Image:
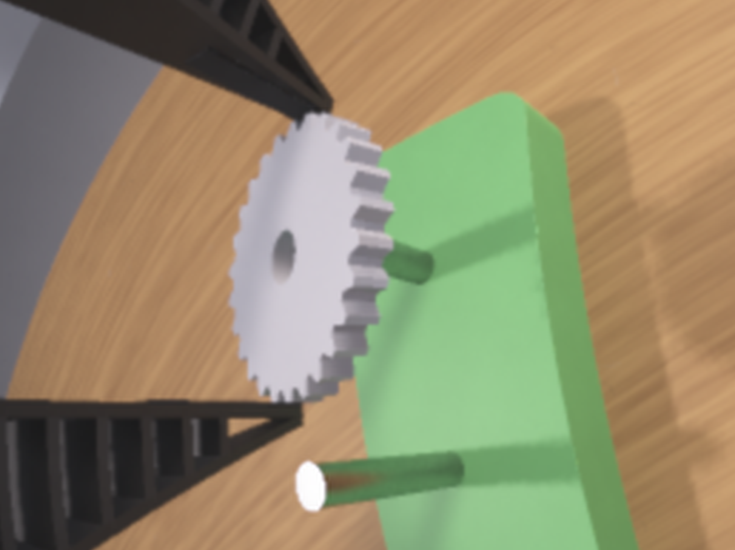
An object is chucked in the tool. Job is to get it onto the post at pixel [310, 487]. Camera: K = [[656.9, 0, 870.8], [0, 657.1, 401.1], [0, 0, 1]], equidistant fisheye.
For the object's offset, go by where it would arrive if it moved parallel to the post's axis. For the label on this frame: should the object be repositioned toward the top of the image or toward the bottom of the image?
Bottom
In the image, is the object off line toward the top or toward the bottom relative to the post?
Toward the top
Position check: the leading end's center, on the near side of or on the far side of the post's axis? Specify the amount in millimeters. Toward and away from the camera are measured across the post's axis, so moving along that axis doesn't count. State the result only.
near side, 6 mm
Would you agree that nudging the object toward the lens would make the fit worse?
Yes
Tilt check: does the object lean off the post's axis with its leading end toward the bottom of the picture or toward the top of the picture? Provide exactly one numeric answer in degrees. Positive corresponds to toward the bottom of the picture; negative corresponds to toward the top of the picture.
-5
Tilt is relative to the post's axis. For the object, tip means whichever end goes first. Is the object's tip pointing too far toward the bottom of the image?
No
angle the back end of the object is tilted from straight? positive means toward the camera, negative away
-8°
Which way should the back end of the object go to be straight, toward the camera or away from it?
Toward the camera, by 8°.
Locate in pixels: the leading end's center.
(314, 260)
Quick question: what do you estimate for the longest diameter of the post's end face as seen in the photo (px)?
48 px
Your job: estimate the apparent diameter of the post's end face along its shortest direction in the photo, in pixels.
26 px
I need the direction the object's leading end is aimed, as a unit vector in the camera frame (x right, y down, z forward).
[0.18, -0.07, 0.98]
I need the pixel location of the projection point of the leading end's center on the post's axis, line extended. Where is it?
(284, 490)
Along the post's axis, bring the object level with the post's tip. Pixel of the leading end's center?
(339, 266)
